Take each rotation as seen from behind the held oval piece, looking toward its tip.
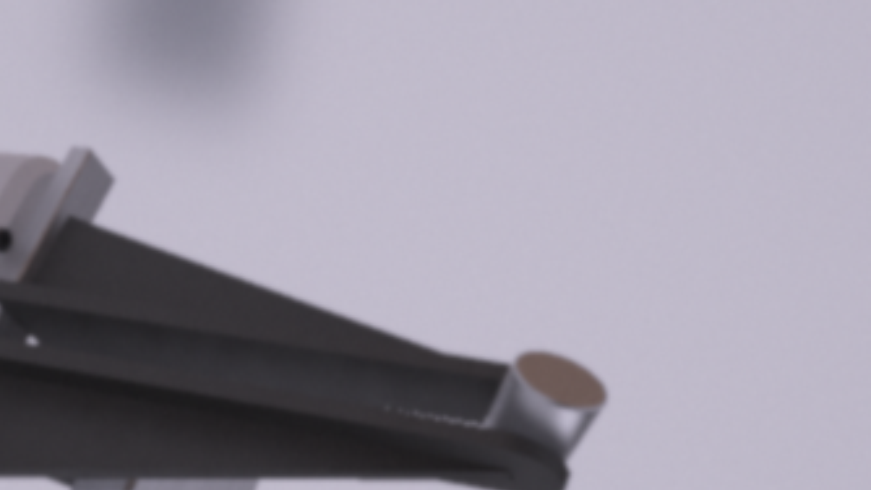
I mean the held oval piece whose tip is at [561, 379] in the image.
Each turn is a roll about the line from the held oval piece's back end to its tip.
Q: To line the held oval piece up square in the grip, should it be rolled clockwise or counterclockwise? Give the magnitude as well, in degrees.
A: clockwise, 4°
